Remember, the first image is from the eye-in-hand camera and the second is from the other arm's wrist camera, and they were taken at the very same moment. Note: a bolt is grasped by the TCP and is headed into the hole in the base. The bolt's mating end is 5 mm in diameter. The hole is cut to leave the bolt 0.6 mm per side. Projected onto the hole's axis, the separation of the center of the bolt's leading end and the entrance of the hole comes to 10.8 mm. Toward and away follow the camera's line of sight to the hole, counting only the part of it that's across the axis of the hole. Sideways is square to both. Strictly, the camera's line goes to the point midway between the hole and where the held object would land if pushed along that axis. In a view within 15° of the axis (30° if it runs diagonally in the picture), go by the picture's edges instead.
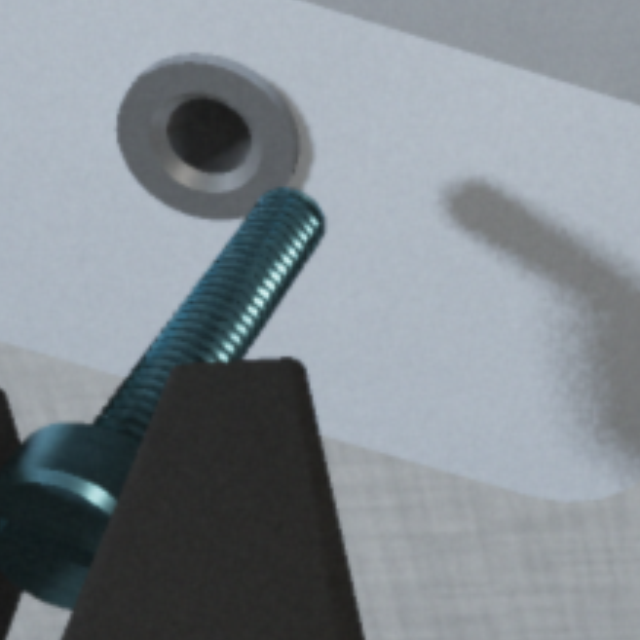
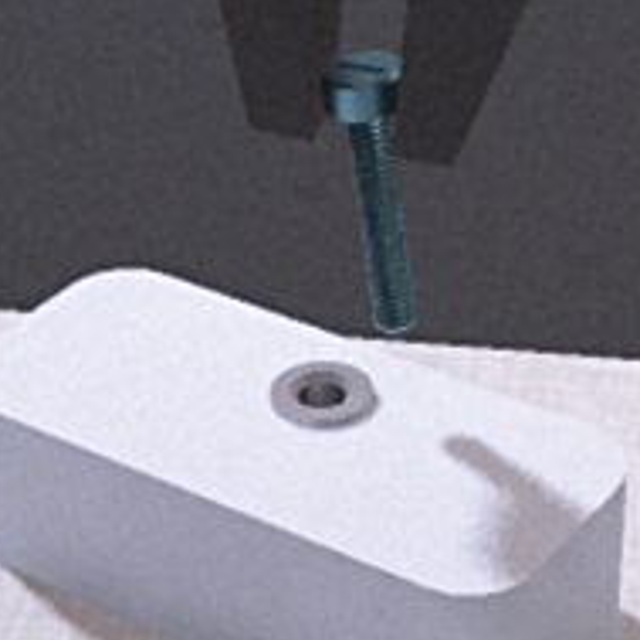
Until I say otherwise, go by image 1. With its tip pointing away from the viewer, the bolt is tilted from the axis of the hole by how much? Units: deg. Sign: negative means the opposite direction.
-4

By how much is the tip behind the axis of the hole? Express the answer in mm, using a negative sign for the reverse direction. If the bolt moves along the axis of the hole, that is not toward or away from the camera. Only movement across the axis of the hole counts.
-5.4

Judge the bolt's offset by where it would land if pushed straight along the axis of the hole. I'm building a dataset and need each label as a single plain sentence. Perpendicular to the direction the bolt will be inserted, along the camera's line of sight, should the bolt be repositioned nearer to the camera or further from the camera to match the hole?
It should be repositioned further from the camera.

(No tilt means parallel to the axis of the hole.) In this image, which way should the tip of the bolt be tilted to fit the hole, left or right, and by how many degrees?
Left, 5 degrees

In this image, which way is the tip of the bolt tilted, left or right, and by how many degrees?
Right, 5 degrees

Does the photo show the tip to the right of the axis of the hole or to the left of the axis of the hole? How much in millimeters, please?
Right, 7.5 mm

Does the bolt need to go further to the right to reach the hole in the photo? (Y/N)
N
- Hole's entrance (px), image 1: [205, 143]
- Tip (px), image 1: [292, 217]
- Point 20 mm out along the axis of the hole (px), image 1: [110, 297]
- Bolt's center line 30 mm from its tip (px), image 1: [85, 511]
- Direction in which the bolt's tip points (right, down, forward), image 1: [0.19, -0.50, 0.84]
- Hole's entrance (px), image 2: [322, 389]
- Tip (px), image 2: [395, 321]
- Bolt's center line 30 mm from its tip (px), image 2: [364, 91]
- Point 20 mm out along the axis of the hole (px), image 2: [317, 247]
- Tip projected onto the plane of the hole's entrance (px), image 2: [396, 397]
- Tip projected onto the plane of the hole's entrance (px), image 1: [331, 138]
